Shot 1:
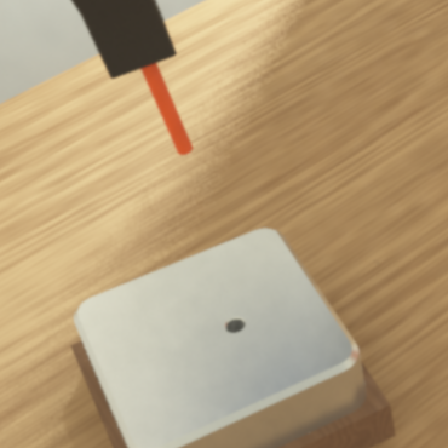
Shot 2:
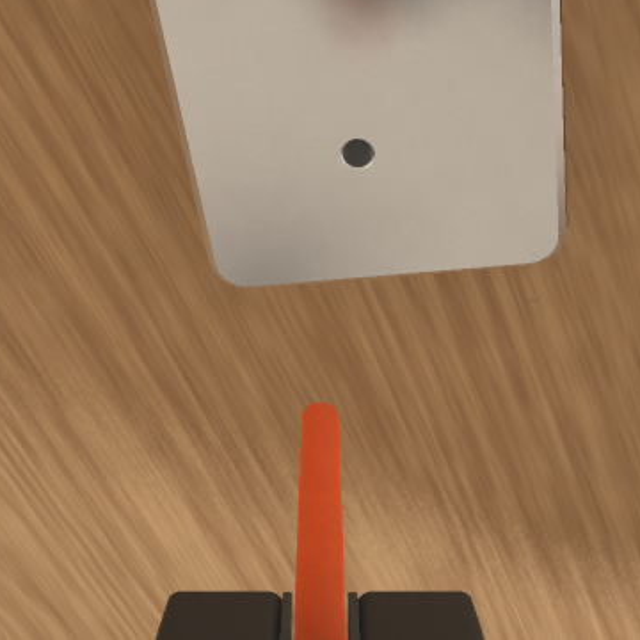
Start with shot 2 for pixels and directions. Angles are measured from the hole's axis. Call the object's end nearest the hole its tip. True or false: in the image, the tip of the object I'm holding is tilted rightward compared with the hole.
False
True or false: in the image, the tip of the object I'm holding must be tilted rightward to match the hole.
True
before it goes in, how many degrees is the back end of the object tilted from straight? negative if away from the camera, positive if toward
+7°
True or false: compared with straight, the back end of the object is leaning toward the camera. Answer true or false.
true
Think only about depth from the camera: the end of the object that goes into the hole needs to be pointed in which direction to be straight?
Toward the camera
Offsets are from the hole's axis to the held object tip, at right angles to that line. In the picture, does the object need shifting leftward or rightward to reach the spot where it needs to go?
It needs shifting rightward.
